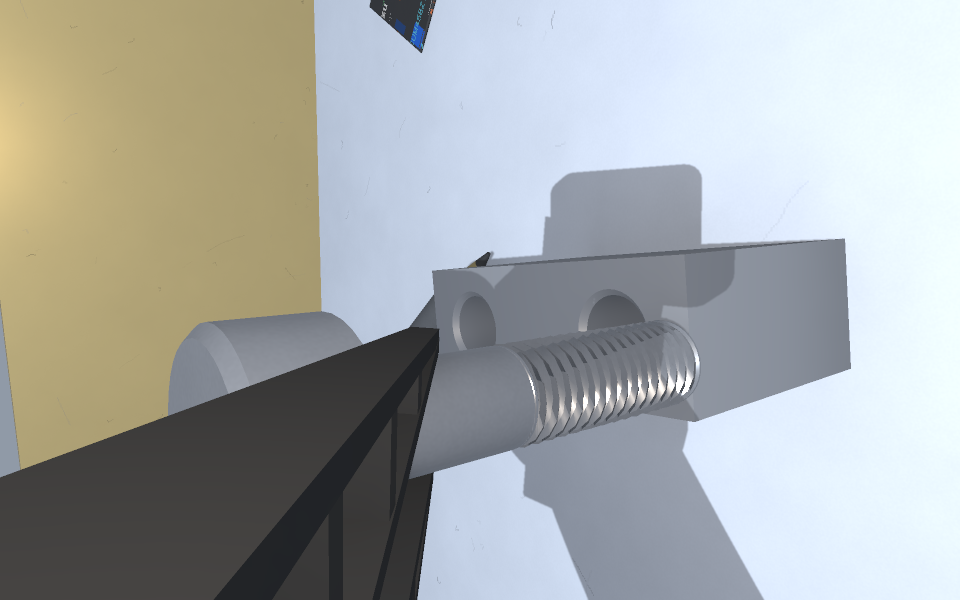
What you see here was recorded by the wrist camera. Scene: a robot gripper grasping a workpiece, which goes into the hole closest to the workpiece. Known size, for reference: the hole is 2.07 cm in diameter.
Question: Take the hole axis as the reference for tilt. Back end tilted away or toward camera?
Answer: toward
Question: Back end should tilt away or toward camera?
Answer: away
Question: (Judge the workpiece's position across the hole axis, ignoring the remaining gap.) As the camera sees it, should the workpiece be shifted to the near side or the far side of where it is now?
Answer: the far side
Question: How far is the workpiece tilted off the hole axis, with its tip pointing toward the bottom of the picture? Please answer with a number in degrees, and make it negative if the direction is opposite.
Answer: +1.1
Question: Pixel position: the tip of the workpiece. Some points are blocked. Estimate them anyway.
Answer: [666, 361]
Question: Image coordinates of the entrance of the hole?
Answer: [611, 335]
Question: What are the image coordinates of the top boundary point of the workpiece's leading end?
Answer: [657, 323]
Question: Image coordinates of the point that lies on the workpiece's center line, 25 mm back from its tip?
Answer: [592, 377]
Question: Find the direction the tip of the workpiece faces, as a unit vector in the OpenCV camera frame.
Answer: [0.78, -0.08, 0.62]
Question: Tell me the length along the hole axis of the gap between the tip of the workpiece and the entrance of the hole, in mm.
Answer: 3.8
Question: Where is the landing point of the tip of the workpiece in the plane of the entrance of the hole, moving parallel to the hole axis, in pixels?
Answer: [676, 359]
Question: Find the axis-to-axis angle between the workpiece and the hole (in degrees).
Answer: 2.3
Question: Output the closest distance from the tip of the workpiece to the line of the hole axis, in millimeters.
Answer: 20.3
